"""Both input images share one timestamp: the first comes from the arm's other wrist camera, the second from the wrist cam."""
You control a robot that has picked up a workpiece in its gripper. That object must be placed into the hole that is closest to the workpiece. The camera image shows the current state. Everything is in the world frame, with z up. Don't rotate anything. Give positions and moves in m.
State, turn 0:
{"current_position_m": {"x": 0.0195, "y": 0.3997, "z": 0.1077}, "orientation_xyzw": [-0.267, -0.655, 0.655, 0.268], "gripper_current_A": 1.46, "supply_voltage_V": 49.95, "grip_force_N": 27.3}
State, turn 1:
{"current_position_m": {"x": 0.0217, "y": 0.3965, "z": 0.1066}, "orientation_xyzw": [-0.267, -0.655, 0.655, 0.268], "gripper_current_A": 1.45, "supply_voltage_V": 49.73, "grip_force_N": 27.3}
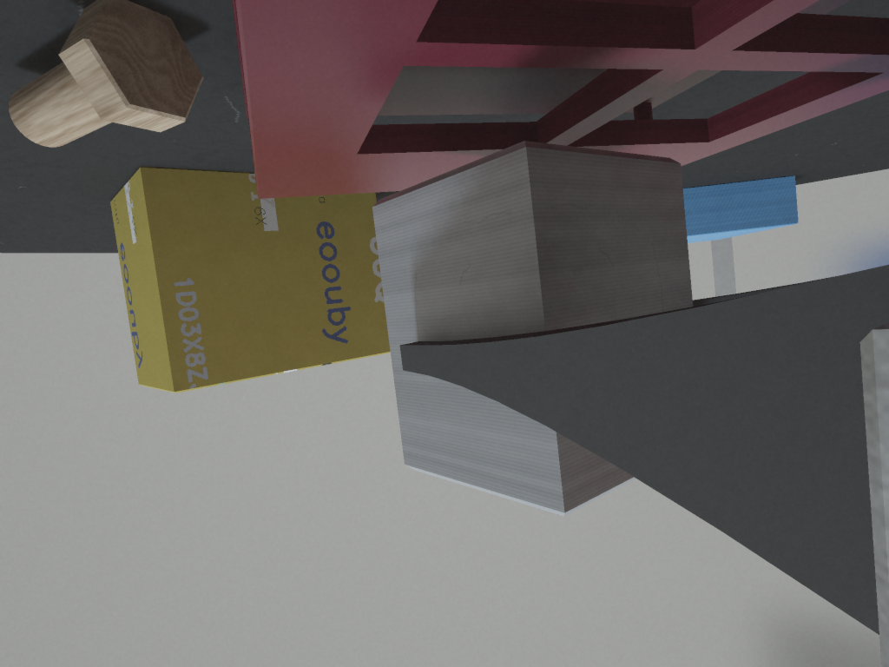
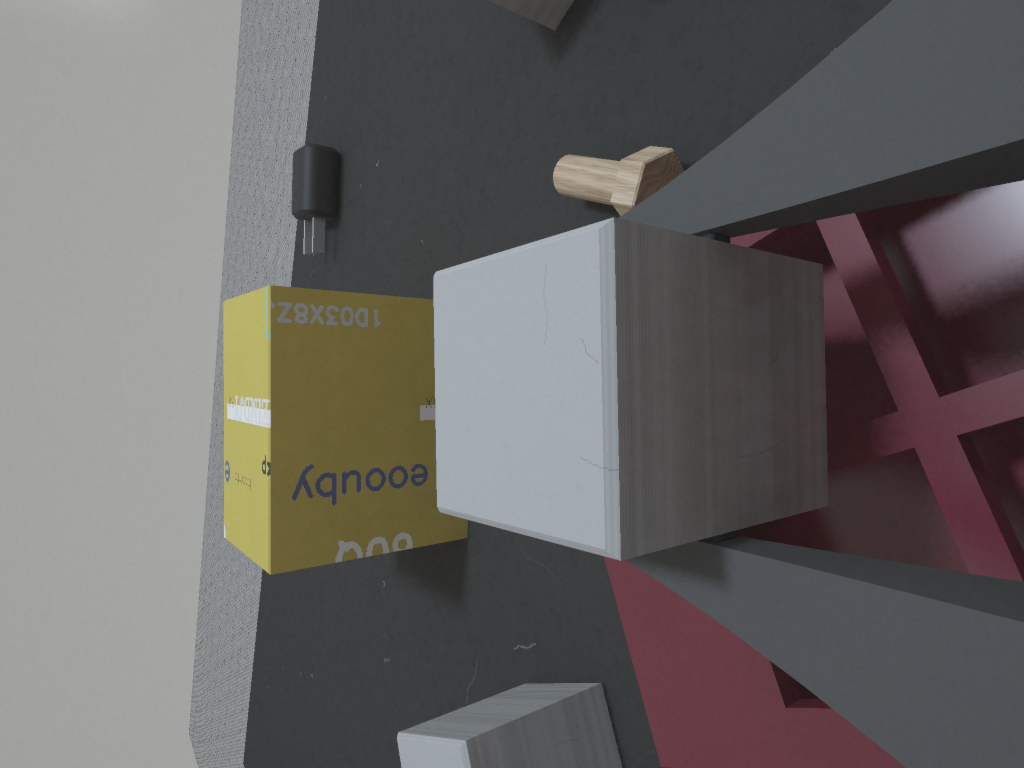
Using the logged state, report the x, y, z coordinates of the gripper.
{"x": 0.0217, "y": 0.3965, "z": 0.1066}
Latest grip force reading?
27.3 N
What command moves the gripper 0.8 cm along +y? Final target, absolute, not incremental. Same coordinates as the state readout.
{"x": 0.0217, "y": 0.4045, "z": 0.1066}
